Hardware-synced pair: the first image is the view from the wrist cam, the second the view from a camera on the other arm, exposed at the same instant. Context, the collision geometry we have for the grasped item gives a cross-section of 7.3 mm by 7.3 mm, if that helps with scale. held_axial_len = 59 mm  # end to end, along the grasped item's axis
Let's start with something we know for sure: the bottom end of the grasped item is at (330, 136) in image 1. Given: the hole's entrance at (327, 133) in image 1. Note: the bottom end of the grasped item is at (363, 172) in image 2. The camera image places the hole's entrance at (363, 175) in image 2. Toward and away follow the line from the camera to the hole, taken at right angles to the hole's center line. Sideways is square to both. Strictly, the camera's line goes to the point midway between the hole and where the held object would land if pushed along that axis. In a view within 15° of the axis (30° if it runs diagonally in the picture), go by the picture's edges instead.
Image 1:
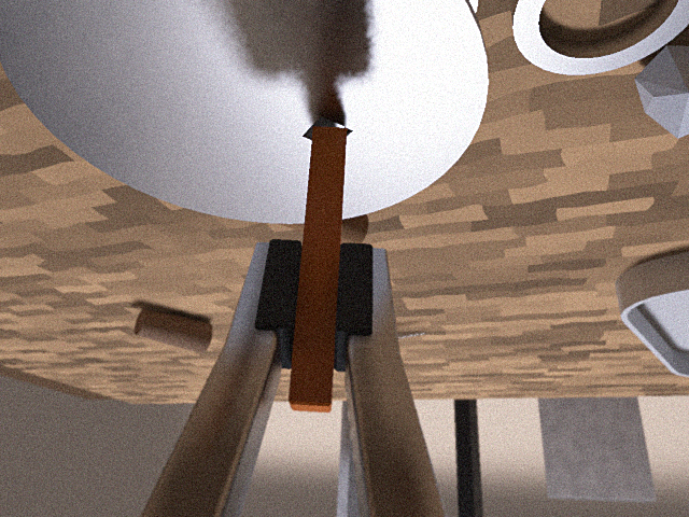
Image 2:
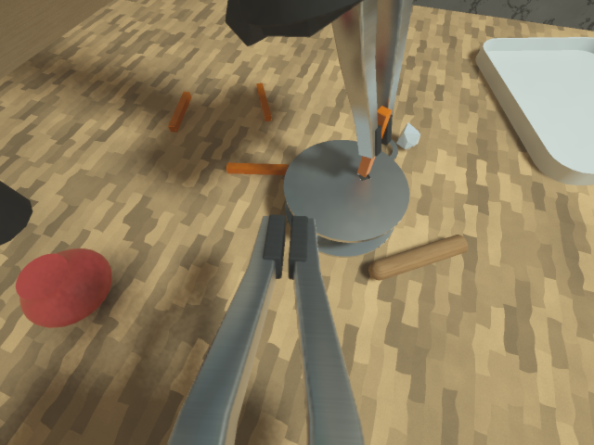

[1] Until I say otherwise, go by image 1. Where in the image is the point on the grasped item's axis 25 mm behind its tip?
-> (322, 237)
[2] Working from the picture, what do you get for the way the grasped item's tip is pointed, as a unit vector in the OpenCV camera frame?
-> [0.06, -0.90, 0.43]
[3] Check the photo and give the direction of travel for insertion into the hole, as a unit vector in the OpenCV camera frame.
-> [0.06, -0.90, 0.43]
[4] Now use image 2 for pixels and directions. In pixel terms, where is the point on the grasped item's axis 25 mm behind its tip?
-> (370, 150)
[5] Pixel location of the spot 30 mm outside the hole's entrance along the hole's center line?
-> (373, 148)
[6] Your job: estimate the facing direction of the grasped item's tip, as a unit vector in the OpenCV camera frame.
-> [0.01, 0.49, 0.87]
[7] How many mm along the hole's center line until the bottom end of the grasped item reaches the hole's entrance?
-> 2 mm
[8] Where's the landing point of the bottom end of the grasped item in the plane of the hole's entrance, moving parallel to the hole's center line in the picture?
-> (362, 174)
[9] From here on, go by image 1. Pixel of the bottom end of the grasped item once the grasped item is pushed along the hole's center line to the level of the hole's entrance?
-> (330, 129)
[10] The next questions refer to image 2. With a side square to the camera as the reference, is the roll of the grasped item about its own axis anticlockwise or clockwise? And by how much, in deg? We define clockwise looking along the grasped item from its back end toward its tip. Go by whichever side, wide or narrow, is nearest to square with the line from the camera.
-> Unclear from this view: probably between 25 deg clockwise and 9 deg anticlockwise. I'd look again from closer, or from another side.
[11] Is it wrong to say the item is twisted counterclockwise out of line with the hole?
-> No
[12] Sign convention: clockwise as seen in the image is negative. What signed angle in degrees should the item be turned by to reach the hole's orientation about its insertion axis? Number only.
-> -31
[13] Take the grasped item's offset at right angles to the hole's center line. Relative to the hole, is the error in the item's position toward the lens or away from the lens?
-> Away from the lens
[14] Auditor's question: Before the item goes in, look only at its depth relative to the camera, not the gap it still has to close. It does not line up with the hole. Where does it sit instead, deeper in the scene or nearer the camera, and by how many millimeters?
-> Deeper in the scene, 1 mm
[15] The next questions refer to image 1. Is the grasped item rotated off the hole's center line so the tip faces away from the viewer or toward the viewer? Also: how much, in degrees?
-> 0 deg
